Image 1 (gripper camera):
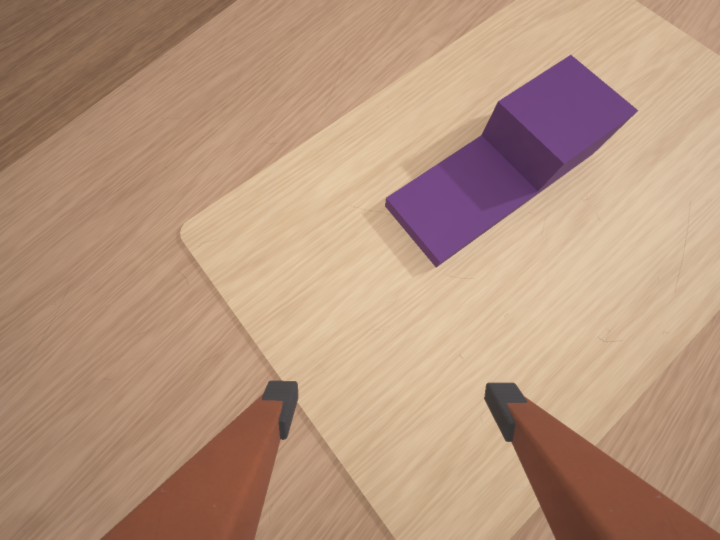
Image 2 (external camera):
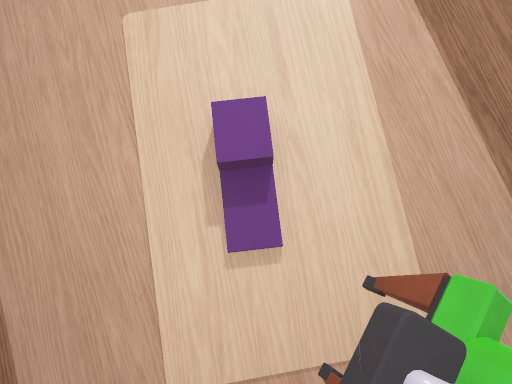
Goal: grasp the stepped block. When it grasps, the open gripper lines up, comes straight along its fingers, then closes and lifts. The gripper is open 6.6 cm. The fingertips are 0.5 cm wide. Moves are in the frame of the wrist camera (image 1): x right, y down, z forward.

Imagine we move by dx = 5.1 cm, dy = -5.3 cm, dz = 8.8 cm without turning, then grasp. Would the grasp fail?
Yes.
